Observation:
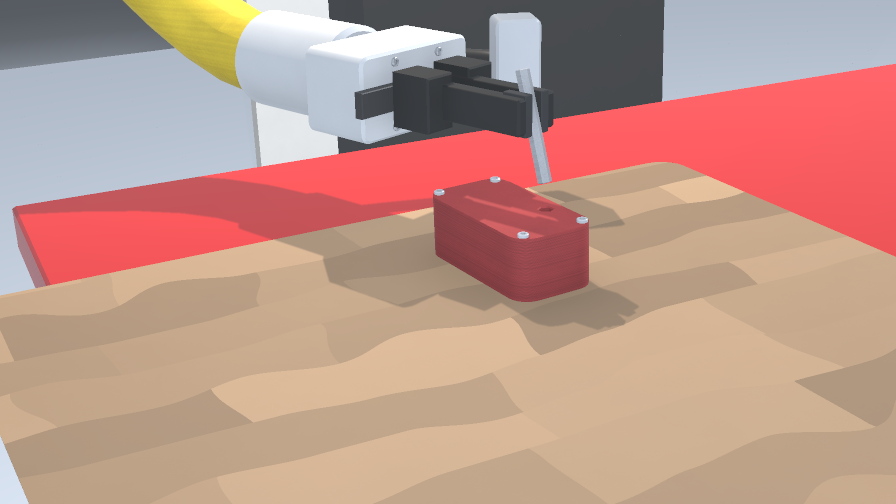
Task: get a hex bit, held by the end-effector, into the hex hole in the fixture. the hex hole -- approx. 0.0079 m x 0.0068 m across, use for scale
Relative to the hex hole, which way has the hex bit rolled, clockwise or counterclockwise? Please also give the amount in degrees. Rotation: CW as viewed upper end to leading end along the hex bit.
Hard to tell from this view: somewhere between 5° clockwise and 27° counterclockwise. I'd look again from closer, or from another side.
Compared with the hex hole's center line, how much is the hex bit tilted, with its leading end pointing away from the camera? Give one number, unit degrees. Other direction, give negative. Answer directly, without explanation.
-13
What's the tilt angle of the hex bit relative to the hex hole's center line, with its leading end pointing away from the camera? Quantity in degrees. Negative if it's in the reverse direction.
-13
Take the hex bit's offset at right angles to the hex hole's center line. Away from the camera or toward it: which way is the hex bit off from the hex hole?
away
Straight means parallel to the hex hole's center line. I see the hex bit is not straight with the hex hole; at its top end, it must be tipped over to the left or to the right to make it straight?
It must be tipped to the right.
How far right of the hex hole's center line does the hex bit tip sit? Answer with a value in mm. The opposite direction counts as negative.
-0.2
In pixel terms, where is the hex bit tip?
[545, 182]
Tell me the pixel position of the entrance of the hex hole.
[545, 208]
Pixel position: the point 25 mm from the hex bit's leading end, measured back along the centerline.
[535, 135]
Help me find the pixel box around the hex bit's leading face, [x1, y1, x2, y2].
[539, 181, 550, 184]
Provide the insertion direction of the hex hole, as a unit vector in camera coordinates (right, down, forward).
[0.04, 0.93, 0.37]
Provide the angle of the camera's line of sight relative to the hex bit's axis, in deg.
85
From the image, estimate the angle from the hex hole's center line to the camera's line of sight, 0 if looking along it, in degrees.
70
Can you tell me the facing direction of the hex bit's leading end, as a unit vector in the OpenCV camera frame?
[0.21, 0.97, 0.13]
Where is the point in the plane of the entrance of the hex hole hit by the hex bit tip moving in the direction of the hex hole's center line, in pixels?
[545, 205]
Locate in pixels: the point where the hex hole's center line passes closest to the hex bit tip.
[545, 186]
